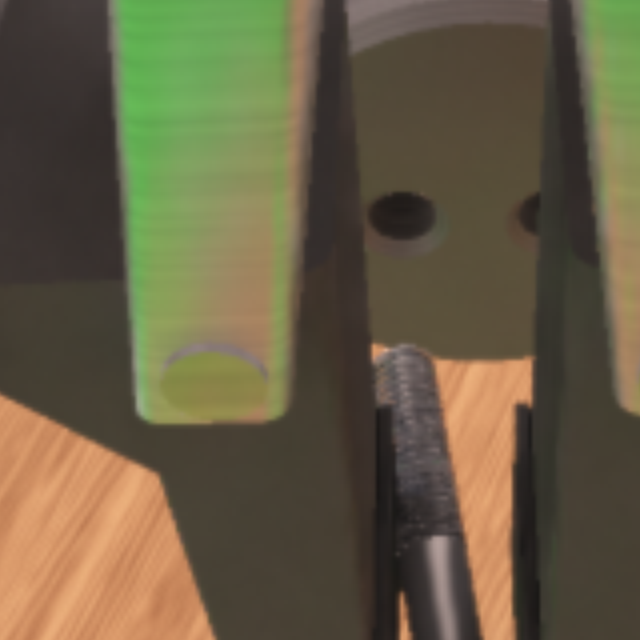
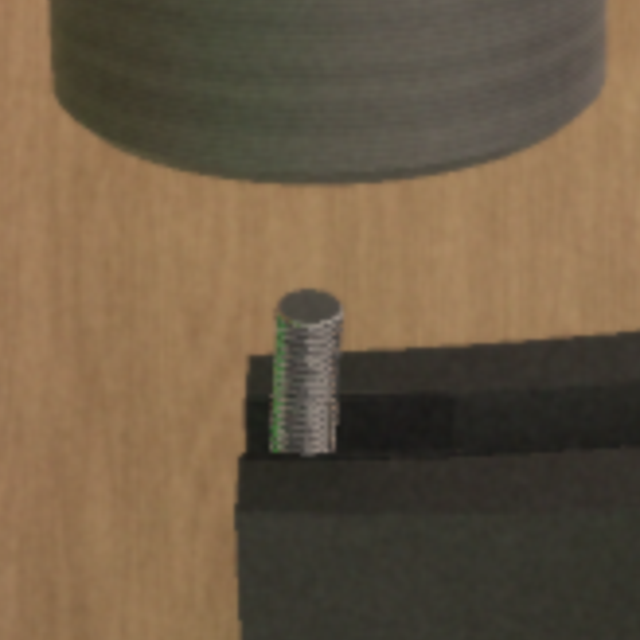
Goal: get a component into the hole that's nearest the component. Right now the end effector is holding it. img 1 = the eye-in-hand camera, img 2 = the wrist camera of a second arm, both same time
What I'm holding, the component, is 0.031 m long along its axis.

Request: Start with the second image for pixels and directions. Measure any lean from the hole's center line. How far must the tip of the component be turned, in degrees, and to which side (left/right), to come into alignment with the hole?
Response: 3 degrees, left
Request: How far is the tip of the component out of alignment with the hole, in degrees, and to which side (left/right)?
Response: 3 degrees, right
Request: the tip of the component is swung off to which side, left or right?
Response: right
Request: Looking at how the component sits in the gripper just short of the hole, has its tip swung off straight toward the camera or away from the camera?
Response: Its tip has swung 8° toward the camera.
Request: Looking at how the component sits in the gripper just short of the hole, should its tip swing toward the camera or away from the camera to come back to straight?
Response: Its tip should swing 8° away from the camera.
